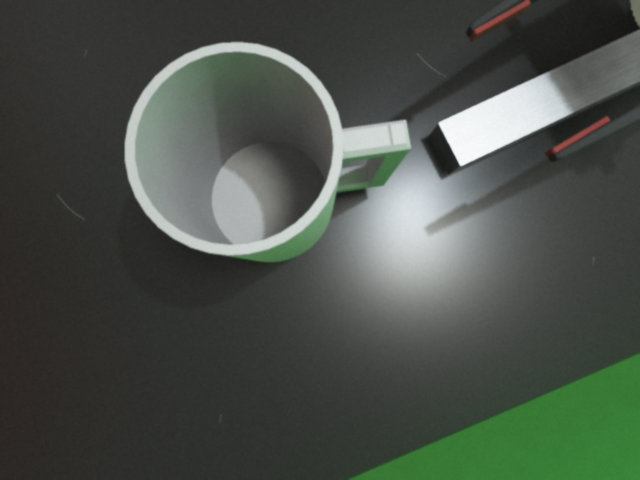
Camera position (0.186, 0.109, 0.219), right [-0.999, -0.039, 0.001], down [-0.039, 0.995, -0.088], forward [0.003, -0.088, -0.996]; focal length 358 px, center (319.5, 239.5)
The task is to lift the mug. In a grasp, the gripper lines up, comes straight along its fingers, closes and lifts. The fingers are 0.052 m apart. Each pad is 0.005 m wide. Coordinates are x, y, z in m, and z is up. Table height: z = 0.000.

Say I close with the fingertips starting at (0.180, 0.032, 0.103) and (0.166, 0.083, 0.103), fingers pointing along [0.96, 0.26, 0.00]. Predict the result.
The fingers miss it, and close on air.
